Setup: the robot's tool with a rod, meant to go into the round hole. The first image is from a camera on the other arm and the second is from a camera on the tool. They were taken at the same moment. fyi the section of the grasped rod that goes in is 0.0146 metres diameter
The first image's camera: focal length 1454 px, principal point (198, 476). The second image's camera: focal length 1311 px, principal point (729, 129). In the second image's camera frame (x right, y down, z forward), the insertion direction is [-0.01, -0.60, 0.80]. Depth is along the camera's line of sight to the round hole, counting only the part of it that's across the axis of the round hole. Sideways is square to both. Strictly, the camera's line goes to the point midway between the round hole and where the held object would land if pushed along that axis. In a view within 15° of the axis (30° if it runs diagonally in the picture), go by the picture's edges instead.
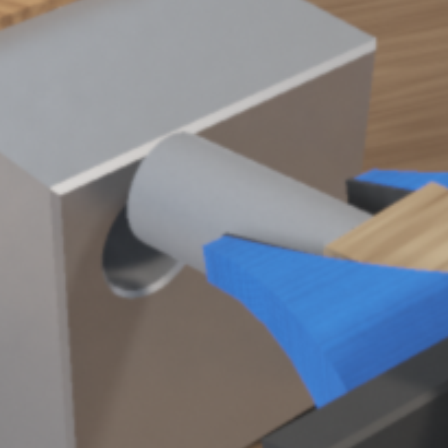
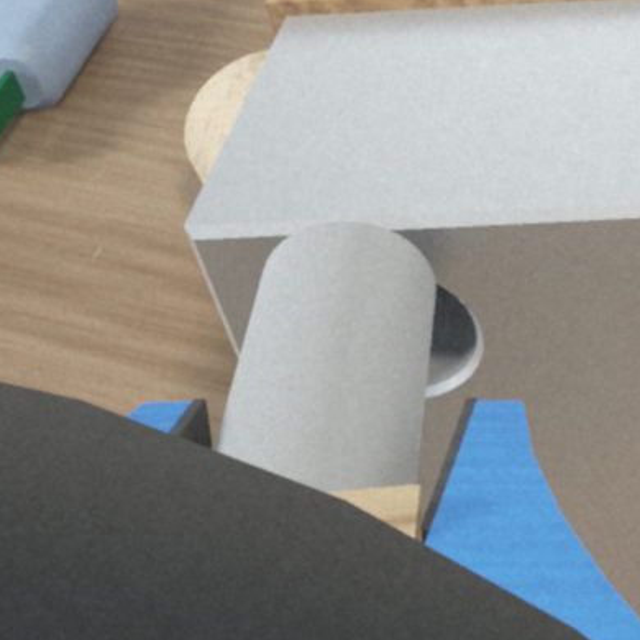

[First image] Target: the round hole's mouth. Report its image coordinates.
(154, 238)
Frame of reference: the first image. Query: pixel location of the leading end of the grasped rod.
(168, 188)
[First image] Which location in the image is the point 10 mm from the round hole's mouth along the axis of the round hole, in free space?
(204, 274)
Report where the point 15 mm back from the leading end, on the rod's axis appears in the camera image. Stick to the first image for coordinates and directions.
(260, 233)
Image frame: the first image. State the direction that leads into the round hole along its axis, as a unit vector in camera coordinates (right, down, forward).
[-0.66, -0.54, 0.52]
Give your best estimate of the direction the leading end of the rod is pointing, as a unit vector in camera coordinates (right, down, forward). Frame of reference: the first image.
[-0.74, -0.45, 0.50]
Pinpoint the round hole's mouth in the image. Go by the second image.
(389, 337)
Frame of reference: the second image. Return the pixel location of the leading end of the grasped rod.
(350, 287)
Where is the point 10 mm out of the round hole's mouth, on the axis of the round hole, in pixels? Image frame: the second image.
(366, 420)
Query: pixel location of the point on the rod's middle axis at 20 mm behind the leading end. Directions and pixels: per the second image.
(317, 464)
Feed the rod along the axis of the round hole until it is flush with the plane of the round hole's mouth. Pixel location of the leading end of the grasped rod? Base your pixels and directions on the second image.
(359, 259)
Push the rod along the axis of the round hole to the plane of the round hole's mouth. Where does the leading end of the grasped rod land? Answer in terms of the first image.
(150, 175)
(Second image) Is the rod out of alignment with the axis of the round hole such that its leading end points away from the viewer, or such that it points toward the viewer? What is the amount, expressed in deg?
away, 5°
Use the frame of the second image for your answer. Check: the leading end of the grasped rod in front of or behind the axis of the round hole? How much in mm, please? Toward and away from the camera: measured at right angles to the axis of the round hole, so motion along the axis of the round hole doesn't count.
in front, 8.8 mm
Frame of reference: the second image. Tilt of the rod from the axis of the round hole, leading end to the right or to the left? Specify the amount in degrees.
left, 5°
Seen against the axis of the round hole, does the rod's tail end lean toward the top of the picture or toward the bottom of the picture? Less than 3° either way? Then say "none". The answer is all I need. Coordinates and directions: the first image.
up
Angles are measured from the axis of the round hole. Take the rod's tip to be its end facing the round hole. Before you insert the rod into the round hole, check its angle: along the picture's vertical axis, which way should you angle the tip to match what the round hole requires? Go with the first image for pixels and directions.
Up
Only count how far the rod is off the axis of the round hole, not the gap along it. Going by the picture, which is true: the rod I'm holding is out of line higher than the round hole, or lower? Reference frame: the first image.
higher
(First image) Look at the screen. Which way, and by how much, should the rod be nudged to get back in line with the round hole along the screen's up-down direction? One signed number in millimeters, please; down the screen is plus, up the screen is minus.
+6.3 mm
